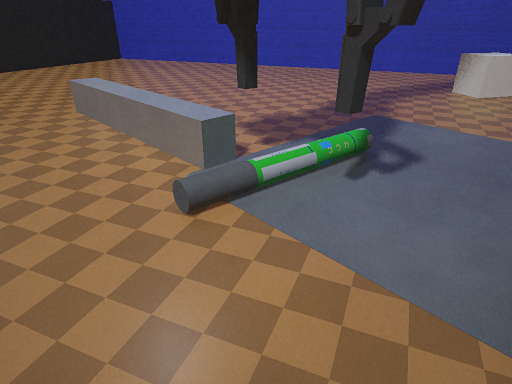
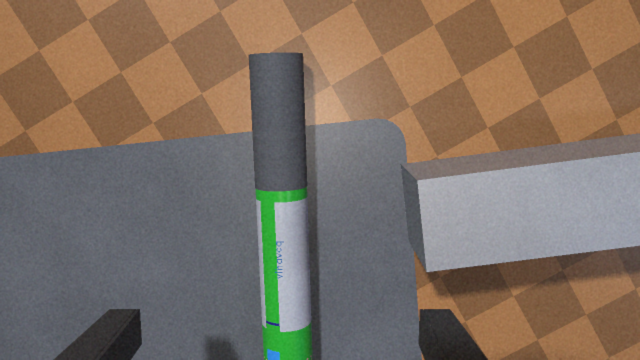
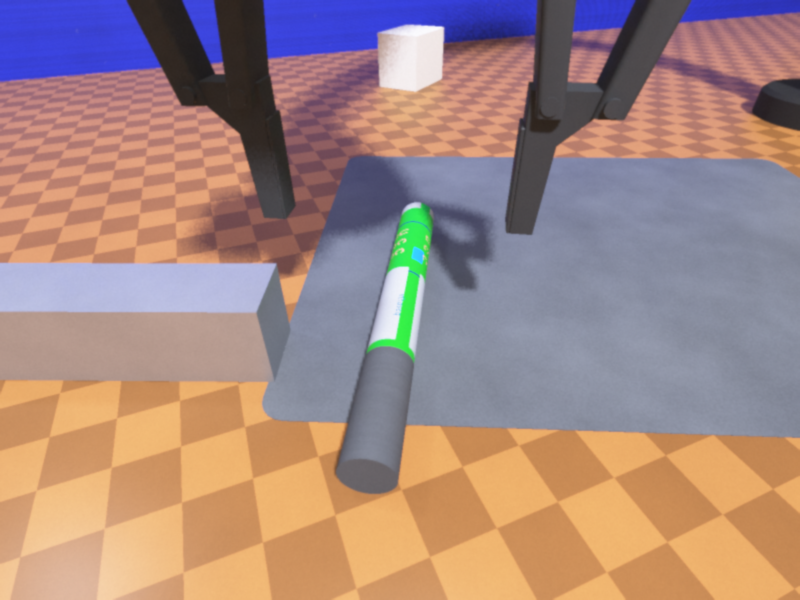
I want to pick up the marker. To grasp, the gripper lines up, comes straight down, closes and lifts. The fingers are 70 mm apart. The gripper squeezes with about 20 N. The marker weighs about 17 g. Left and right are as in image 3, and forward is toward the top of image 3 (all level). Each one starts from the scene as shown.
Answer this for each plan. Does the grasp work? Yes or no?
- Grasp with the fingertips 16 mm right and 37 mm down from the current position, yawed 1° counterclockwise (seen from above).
Yes
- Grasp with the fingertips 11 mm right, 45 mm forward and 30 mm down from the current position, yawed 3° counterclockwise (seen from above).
No
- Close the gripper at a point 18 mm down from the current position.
No
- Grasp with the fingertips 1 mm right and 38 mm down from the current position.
Yes
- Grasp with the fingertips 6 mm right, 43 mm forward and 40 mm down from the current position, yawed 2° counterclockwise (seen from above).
Yes
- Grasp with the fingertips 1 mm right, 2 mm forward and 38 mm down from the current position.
Yes
